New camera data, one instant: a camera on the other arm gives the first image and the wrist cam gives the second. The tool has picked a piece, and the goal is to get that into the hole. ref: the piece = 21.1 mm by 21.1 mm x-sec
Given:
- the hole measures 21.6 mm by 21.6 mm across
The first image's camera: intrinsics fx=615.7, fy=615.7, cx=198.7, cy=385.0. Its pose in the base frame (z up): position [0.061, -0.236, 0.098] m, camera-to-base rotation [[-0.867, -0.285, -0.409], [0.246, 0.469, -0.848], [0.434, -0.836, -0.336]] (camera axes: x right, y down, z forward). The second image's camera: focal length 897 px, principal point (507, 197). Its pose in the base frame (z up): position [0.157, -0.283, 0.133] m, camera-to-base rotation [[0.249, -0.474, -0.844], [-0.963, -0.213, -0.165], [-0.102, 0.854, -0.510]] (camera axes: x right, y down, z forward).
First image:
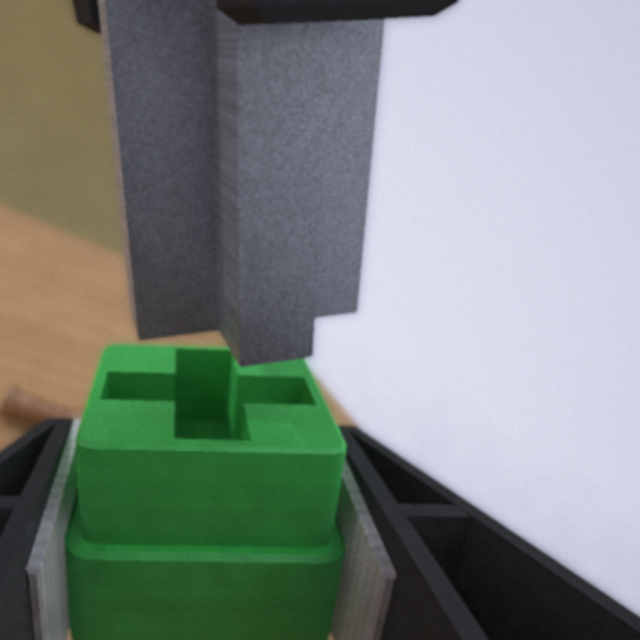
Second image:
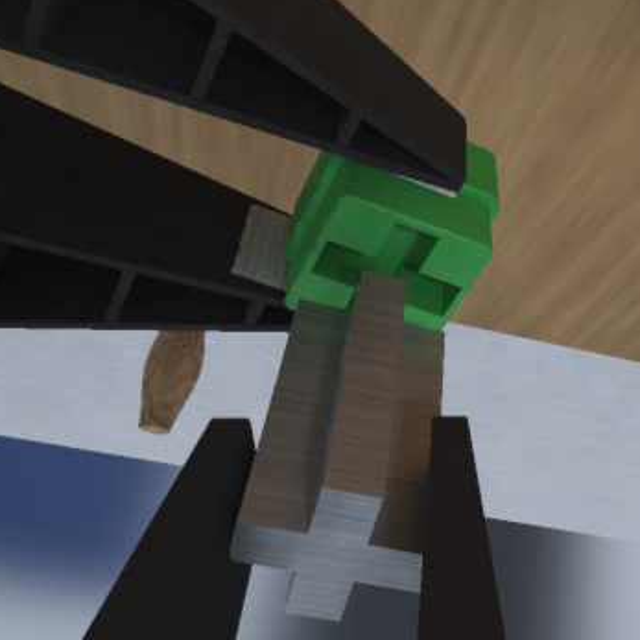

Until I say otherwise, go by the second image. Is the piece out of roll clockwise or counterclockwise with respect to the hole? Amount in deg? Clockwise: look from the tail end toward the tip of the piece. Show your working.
Across its tip, its midline runs from (294, 315) to (439, 347)
Matched to the hole, that would run from (298, 305) to (434, 357)
So it's rolled about 11° counterclockwise
=> counterclockwise, 11°

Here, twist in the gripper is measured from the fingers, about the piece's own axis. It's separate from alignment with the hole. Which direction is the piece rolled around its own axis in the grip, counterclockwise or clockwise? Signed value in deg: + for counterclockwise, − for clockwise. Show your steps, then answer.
Across its tip, its midline runs from (294, 315) to (439, 347)
Square in the fingers, that would run from (293, 332) to (442, 331)
So it's rolled about 17° clockwise
=> -17

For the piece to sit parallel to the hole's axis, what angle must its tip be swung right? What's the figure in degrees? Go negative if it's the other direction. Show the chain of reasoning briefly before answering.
Tip at (368, 332)
30 mm back along its center line: (340, 501)
If it were straight, that would be at (350, 520)
The difference has a component of 11.3 px left
At about 8.8 px/mm, that's 11.3 / 8.8 = 1.3 mm
Its tail end leans asin(1.3 / 30) = 2° that way, so its tip points right
=> -2

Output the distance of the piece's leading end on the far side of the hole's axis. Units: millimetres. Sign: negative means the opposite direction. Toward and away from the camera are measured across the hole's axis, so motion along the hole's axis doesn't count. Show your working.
The second image: tip at (368, 332), hole at (387, 280)
The first image: tip at (242, 313), hole at (207, 387)
Let g be the gap along the axis, d the offset away from the second image's camera, and s the offset to the right in the second image
s ≈ -2.2 mm
In the second image it looks 7.5 mm out along the axis: 0.68 g + 0.73 d + 0.01 s = 7.5
In the first image it looks 3.0 mm across the axis (right is positive): 0.92 d - 0.4 s = 3.0
Solving: g = 8.6 mm, d = 2.3 mm
=> +2.3

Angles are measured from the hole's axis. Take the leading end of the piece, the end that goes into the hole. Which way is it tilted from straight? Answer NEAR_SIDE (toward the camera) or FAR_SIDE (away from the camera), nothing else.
FAR_SIDE
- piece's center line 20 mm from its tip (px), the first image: (240, 85)
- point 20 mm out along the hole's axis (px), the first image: (218, 188)
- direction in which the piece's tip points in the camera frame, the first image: [0.04, 0.87, 0.50]
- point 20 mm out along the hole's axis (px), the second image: (379, 384)
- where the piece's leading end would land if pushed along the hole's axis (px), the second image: (371, 290)
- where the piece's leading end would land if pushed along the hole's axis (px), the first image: (236, 393)

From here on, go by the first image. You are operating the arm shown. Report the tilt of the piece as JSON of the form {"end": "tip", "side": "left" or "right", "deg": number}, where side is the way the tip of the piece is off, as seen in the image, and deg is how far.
{"end": "tip", "side": "right", "deg": 5}

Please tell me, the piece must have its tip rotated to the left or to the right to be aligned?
To the left.

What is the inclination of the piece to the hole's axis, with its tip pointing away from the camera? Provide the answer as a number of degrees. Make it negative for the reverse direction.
+5

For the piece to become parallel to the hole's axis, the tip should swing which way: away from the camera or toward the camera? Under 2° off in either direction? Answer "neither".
toward
